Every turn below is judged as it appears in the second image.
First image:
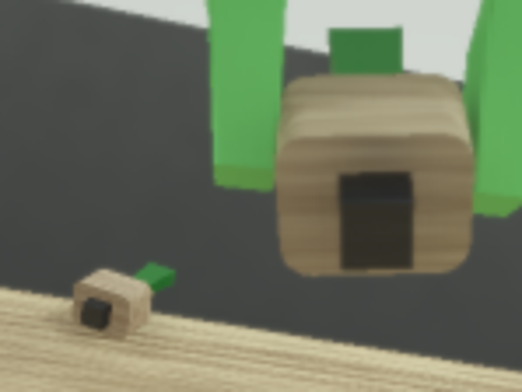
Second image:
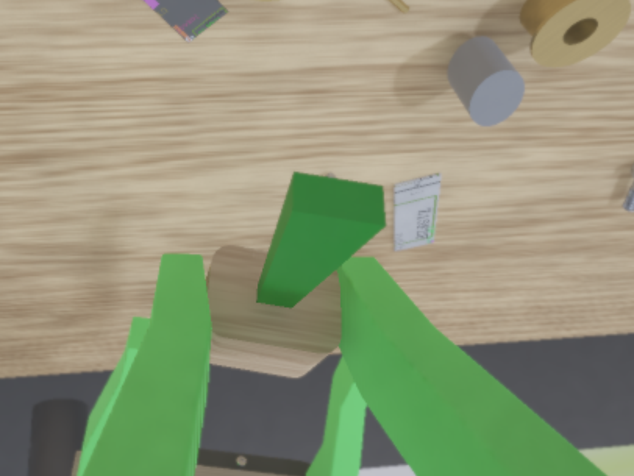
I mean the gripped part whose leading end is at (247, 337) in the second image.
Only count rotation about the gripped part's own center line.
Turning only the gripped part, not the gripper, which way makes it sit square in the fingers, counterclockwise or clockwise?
Counterclockwise
